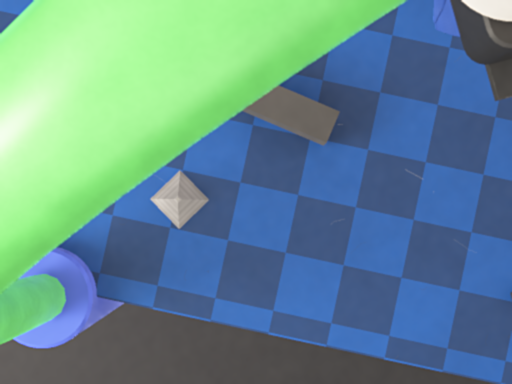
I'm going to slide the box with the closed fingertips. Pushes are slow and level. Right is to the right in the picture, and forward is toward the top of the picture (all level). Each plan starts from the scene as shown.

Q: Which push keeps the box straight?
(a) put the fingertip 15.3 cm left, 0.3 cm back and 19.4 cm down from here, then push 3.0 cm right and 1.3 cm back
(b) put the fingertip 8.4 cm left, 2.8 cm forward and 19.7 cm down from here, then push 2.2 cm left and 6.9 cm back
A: (a)

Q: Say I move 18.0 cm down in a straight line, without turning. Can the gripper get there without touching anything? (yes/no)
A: yes

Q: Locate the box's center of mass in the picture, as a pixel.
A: (288, 110)

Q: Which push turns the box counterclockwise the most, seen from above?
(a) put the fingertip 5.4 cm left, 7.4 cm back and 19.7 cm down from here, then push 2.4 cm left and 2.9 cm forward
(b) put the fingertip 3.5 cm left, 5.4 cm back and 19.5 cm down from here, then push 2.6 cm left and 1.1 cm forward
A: (a)

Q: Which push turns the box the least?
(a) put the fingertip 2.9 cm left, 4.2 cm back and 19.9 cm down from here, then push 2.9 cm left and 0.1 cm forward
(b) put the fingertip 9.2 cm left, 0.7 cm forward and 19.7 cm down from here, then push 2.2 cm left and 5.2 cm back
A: (a)

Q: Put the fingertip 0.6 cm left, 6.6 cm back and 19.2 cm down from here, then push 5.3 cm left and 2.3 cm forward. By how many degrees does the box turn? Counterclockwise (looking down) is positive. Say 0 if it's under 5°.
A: 0

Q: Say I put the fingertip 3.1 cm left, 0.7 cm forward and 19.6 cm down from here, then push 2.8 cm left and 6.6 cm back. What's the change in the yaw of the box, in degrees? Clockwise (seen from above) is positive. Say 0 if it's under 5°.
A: 36

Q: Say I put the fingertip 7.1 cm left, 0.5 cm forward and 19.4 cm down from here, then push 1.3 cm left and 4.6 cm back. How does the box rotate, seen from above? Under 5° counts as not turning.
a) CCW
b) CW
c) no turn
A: b

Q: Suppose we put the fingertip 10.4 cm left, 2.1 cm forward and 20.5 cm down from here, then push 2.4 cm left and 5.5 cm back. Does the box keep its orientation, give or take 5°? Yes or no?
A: No

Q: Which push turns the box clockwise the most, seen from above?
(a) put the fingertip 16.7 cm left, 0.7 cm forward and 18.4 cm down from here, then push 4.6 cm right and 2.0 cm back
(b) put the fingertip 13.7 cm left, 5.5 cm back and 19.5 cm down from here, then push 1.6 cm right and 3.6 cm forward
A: (b)

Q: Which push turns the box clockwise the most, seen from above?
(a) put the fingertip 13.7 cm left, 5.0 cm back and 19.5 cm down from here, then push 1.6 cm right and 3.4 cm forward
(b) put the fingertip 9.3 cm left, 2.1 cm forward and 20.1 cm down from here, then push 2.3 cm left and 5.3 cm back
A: (a)
